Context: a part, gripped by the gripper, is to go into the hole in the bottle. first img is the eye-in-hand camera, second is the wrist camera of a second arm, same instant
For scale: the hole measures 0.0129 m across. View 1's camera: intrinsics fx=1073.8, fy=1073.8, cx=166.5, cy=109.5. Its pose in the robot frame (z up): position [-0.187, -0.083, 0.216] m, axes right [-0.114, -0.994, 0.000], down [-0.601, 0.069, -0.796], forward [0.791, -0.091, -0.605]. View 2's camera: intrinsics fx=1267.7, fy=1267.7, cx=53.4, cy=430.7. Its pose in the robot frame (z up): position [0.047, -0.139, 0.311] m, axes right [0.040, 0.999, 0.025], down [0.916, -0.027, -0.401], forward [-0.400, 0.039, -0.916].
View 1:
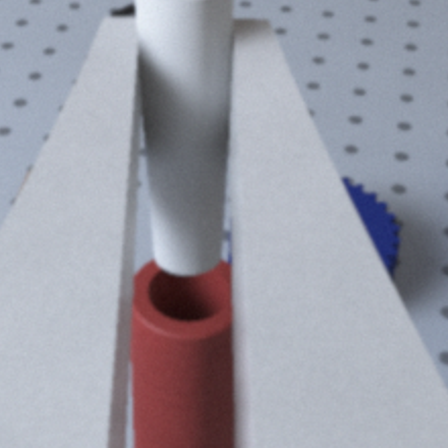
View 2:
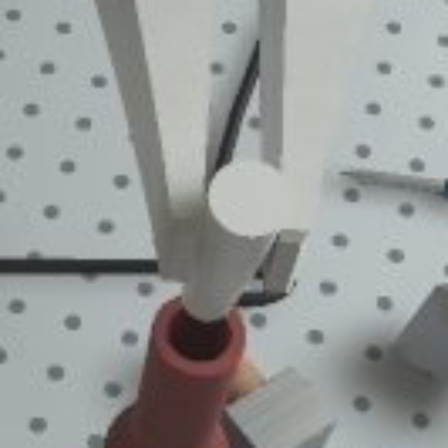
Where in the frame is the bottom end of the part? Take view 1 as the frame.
[188, 254]
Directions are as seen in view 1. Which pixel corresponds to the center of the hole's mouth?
[188, 291]
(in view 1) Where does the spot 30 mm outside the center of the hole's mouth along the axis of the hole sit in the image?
[191, 144]
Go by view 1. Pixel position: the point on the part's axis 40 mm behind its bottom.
[184, 8]
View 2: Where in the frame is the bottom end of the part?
[207, 295]
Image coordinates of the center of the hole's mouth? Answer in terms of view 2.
[199, 333]
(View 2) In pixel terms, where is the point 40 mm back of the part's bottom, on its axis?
[245, 208]
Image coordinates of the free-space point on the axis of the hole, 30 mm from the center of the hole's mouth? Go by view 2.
[221, 252]
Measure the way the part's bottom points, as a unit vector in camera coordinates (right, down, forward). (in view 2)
[-0.03, 0.25, 0.97]
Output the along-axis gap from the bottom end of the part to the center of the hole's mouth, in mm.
11 mm
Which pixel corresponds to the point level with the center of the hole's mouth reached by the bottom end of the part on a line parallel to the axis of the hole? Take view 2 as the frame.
[200, 322]
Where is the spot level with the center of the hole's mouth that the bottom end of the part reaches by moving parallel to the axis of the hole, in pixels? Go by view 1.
[187, 302]
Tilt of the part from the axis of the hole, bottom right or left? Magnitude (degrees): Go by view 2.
Left, 3°
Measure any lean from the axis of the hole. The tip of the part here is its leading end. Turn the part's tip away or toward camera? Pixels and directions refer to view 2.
toward
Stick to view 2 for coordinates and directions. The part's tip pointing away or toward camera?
away
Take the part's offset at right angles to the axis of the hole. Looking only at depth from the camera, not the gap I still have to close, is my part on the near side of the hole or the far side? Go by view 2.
It's on the far side.
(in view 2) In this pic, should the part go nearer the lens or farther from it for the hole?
Nearer
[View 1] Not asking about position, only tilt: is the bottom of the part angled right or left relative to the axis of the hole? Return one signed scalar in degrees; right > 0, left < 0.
+1
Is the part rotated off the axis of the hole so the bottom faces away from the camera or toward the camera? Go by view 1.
Toward
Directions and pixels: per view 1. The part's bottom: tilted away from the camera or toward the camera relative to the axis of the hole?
Toward
